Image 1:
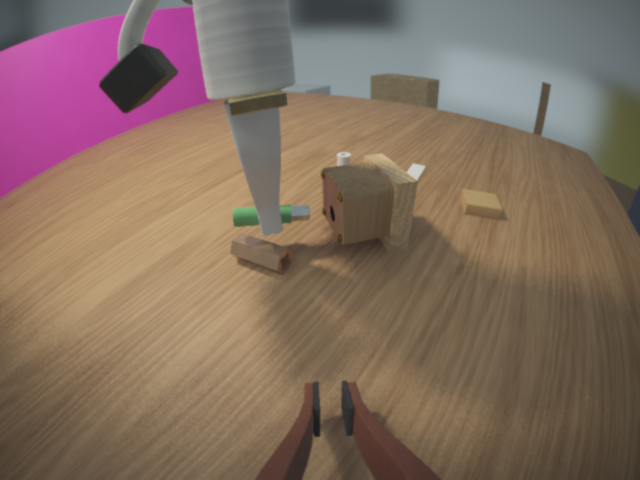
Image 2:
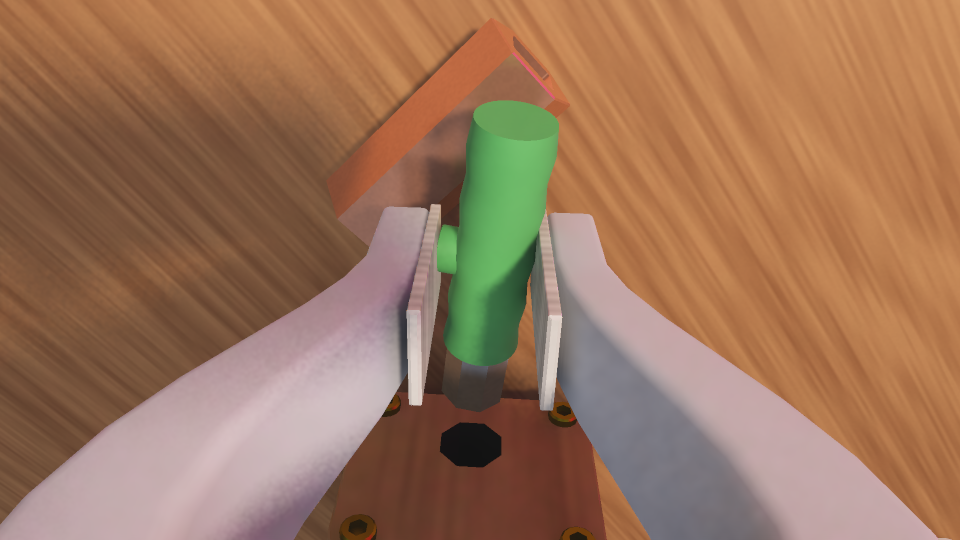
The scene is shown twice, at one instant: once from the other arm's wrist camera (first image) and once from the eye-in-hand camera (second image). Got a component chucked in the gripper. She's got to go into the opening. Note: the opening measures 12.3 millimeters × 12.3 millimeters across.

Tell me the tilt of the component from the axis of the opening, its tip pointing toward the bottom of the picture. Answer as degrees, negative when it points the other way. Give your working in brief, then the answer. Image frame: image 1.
Tip at (308, 213)
50 mm back along its center line: (238, 217)
If it were straight, that would be at (239, 226)
The difference has a component of 9.0 px toward the top of the picture
At about 1.43 px/mm, that's 9.0 / 1.43 = 6.3 mm
Its tail end leans asin(6.3 / 50) = 7° that way, so its tip points toward the bottom of the picture
Answer: 7

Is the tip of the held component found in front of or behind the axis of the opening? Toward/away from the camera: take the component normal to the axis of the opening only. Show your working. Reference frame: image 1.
Image 1: tip at (308, 213), opening at (332, 213)
Image 2: tip at (472, 389), opening at (471, 444)
Let g be the gap along the axis, d the offset away from image 1's camera, and s the offset downward in image 1
s ≈ -3.6 mm
In image 1 it looks 16.6 mm out along the axis: 0.97 g + 0.26 d = 16.6
In image 2 it looks -0.4 mm across the axis (right is positive): 0.84 d - 0.54 s = -0.4
Solving: g = 17.9 mm, d = -2.8 mm
Answer: In front

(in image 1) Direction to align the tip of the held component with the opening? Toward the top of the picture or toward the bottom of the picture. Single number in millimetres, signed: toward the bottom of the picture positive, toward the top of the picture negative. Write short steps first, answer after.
Tip at (308, 213), opening at (332, 213)
Gap along the axis ≈ 17.9 mm
Pushed straight in, it lands at (332, 208)
Its miss has a component of 4.9 px toward the top of the picture
Scale that way ≈ 1.36 px/mm
Offset = 4.9 / 1.36 = 3.6 mm
Answer: 3.6
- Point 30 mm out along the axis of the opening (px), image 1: (292, 221)
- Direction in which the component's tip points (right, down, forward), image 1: [0.98, -0.07, 0.21]
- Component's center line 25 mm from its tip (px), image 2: (489, 281)
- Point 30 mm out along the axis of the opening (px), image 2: (478, 321)
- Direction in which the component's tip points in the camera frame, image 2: [-0.12, 0.80, 0.59]
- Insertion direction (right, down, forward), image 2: [-0.05, 0.86, 0.50]
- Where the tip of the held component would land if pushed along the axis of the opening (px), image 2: (467, 460)

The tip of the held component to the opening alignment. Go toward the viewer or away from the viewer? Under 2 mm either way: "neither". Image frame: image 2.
Away

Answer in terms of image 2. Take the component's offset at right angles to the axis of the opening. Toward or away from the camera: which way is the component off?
Toward the camera
